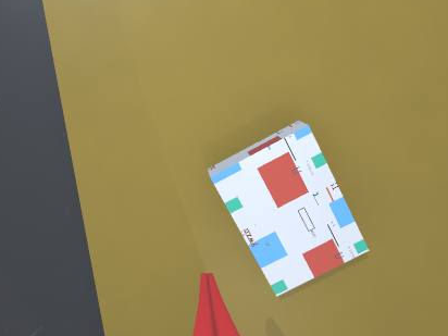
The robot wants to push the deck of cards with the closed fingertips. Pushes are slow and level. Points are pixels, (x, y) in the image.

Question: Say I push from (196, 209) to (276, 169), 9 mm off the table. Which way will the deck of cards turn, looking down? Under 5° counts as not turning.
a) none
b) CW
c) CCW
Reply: b

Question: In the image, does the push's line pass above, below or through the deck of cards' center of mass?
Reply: Above it

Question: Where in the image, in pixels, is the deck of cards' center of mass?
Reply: (287, 209)

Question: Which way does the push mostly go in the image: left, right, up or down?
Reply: right
